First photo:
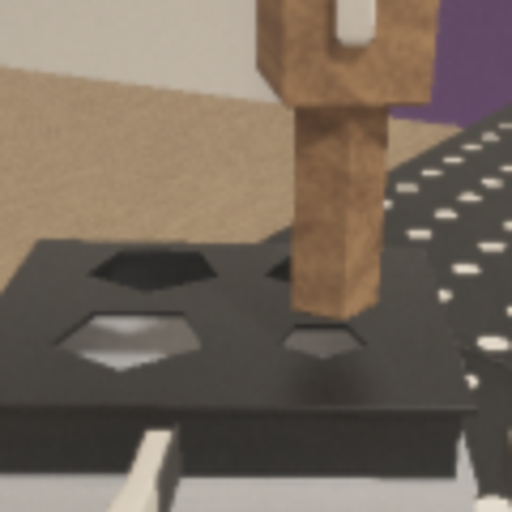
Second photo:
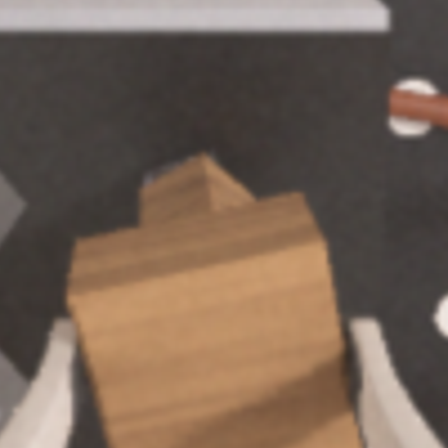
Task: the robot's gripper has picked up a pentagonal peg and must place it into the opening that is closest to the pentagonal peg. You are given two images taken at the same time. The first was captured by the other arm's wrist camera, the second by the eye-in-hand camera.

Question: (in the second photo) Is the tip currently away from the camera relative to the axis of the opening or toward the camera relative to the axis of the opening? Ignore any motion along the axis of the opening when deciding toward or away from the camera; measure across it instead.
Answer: Toward
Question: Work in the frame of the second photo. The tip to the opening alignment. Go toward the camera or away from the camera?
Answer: Away
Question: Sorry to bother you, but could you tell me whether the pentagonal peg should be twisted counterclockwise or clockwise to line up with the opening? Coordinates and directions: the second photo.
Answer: Clockwise
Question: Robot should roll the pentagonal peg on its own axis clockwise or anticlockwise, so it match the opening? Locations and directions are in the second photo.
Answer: clockwise
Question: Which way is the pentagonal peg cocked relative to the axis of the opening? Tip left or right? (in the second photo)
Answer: Left
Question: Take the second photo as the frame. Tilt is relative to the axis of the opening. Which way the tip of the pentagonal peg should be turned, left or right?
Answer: It should be turned to the right.
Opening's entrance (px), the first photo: (322, 338)
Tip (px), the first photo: (331, 303)
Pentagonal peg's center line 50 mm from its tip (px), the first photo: (338, 121)
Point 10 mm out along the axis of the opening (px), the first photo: (323, 305)
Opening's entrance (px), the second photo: (193, 205)
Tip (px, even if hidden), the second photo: (196, 210)
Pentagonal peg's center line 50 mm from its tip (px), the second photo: (208, 298)
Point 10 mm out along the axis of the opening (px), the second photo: (192, 219)
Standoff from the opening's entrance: 11.0 mm
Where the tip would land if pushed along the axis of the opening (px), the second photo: (196, 195)
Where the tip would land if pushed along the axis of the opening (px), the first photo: (330, 339)
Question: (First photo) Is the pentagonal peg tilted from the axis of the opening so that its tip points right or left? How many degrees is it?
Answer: 0 degrees
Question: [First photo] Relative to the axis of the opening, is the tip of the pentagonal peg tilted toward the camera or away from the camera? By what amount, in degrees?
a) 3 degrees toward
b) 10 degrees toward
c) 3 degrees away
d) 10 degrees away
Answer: c
